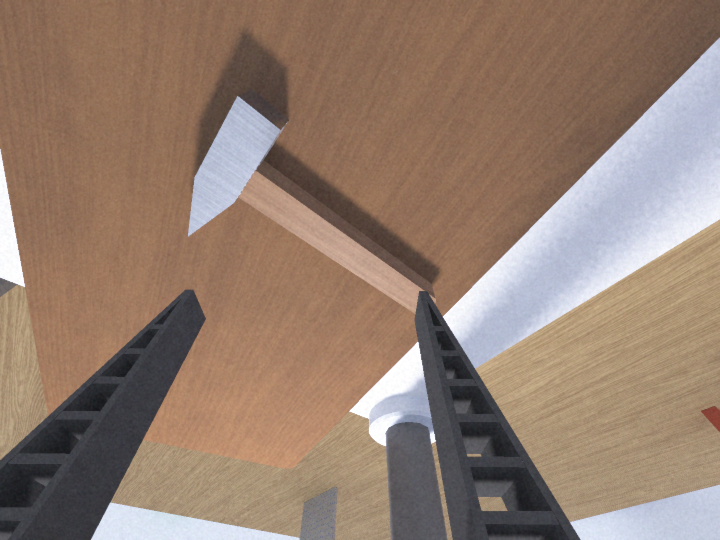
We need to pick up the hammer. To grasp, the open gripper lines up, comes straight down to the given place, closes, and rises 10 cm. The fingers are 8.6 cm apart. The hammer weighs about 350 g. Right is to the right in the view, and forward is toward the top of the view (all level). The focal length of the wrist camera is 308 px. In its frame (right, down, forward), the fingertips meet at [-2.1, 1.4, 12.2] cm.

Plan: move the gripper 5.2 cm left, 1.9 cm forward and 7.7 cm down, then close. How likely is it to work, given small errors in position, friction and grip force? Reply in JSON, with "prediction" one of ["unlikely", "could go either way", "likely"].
{"prediction": "could go either way"}

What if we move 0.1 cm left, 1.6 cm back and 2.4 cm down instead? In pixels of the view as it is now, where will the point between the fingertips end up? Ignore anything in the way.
[316, 294]

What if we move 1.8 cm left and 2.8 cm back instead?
[275, 350]
